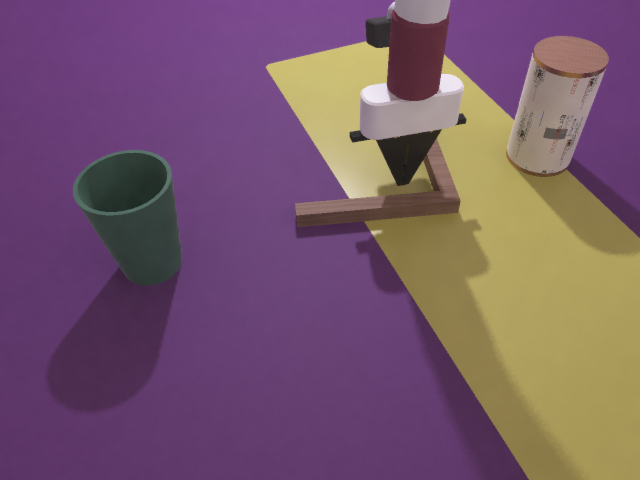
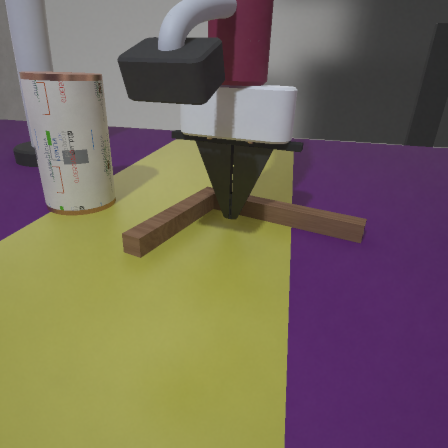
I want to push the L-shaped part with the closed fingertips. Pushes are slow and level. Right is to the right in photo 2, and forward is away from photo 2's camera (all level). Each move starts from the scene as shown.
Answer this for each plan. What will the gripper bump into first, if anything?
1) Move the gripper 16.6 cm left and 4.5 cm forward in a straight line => The L-shaped part
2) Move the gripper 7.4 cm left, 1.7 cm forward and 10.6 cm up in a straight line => Nothing
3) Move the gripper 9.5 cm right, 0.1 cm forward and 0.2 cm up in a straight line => The L-shaped part
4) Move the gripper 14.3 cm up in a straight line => Nothing
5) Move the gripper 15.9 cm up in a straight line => Nothing
